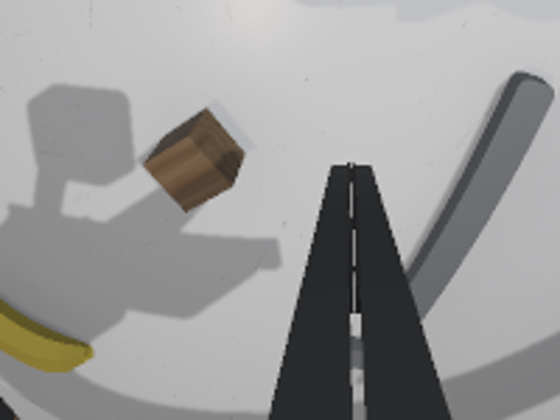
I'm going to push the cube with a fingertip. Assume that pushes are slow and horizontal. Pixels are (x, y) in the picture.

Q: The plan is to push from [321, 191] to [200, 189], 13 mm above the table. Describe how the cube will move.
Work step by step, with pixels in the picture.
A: In the picture, it goes mostly left.
The center of mass is at [195, 159].
The push's line passes below the center of mass.
Pushing left, below the center of mass, turns it clockwise.
Answer: It slides, and turns clockwise by about 20° (seen from above).
